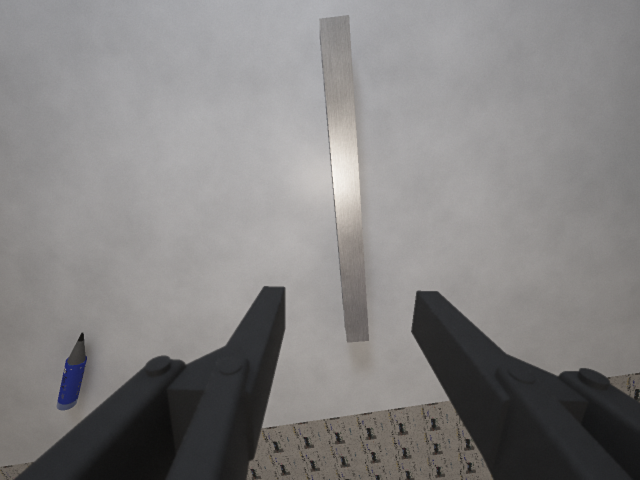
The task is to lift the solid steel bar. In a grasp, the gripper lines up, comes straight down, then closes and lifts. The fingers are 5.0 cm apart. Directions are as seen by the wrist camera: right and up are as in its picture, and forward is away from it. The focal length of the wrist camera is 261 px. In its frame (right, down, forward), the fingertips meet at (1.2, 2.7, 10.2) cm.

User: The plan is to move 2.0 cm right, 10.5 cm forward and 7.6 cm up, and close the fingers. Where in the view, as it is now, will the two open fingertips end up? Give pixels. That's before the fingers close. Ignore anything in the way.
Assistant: (328, 177) and (391, 179)

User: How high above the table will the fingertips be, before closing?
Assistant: 1.3 cm

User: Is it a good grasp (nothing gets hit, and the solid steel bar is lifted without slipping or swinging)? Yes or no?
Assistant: Yes
